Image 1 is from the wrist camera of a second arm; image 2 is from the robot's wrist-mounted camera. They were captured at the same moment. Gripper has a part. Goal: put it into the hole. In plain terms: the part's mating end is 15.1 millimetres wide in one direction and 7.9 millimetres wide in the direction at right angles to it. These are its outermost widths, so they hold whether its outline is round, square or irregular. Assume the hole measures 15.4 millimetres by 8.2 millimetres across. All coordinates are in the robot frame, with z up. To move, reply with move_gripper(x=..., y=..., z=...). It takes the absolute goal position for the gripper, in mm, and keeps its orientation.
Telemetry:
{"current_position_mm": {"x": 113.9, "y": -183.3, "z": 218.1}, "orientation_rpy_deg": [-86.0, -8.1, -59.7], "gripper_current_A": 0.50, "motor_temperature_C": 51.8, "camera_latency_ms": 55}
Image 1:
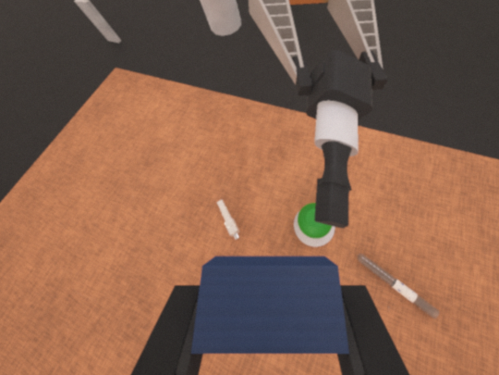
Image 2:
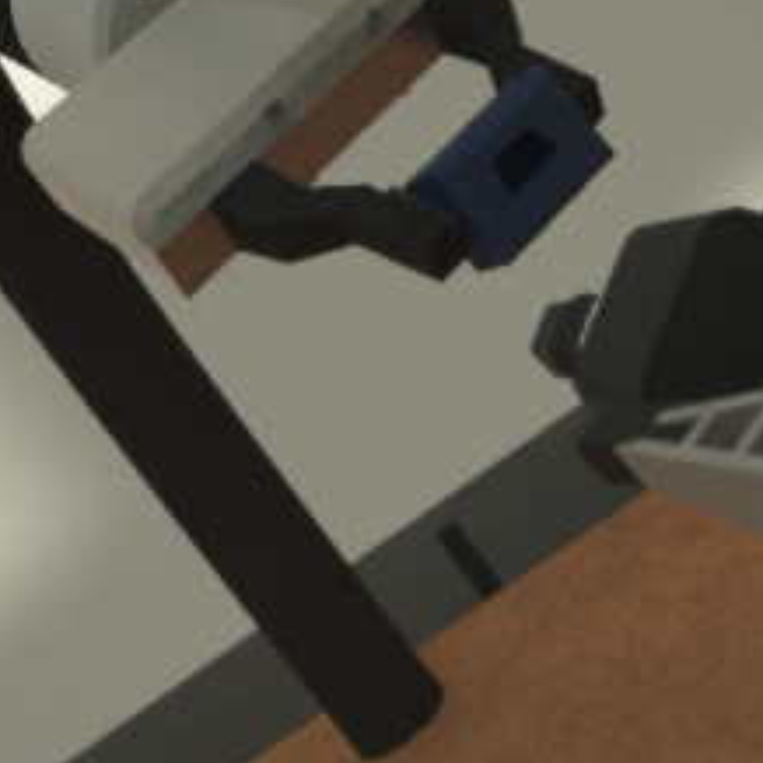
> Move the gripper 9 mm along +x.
move_gripper(x=122.9, y=-183.3, z=218.1)
